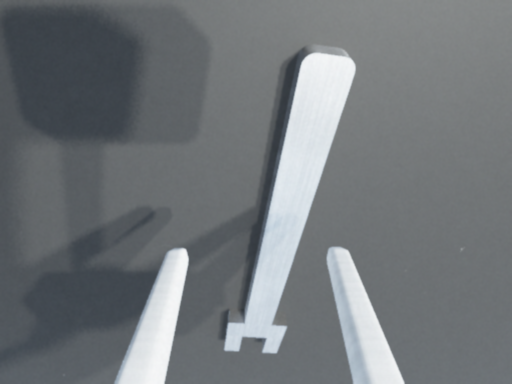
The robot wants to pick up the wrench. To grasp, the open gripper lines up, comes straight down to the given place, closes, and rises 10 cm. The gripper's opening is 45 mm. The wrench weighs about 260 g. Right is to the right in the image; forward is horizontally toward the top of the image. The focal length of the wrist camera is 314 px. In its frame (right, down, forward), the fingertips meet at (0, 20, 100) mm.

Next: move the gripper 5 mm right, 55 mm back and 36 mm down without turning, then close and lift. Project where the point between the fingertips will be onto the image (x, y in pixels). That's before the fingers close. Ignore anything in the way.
(266, 268)

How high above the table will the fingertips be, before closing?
3 mm

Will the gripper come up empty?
No.
